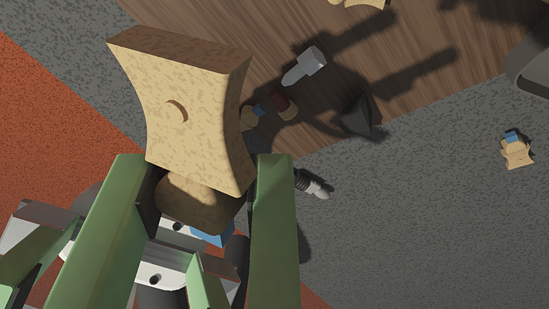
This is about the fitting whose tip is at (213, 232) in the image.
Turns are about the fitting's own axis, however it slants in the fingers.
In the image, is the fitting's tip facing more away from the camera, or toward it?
away
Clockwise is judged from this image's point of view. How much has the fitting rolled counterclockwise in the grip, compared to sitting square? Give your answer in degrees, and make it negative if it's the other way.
-27
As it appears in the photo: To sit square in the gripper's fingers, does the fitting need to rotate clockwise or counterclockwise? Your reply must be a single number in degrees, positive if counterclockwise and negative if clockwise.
27
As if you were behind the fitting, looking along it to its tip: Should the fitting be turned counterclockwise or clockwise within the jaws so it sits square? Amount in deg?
counterclockwise, 27°
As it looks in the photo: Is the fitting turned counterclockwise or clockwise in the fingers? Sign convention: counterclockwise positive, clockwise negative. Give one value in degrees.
-27
